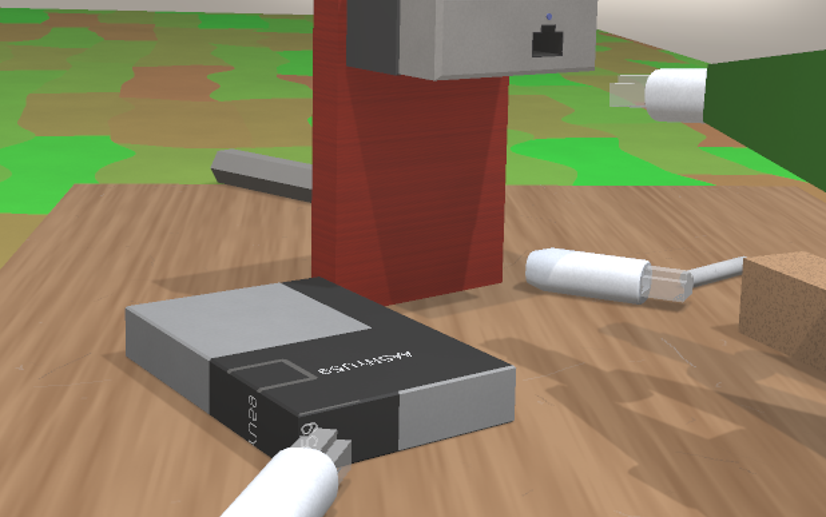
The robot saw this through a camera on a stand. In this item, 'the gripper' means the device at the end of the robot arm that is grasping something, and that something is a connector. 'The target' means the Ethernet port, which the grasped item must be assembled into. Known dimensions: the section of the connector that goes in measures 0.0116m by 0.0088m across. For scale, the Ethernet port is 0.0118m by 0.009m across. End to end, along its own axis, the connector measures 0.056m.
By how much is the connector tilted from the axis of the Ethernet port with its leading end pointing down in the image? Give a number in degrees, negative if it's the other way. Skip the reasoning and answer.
6
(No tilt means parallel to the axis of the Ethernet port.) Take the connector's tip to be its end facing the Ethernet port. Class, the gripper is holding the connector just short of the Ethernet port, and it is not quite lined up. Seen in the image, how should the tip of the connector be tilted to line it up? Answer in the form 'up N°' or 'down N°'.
up 6°
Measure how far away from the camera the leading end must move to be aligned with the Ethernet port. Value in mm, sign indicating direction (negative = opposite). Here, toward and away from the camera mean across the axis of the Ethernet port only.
1
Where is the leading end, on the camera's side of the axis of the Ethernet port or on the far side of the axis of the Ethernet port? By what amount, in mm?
1 mm to the camera's side
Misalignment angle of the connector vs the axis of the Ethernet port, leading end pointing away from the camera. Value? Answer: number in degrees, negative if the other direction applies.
1
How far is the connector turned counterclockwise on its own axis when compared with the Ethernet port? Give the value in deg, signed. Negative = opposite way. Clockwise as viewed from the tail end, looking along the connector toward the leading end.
-2
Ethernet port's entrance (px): [547, 44]
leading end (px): [623, 94]
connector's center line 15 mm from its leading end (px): [662, 95]
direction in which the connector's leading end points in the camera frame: [-0.69, -0.05, 0.72]
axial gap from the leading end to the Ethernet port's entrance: 36 mm
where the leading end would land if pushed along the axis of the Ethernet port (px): [540, 80]
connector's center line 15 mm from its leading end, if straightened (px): [662, 101]
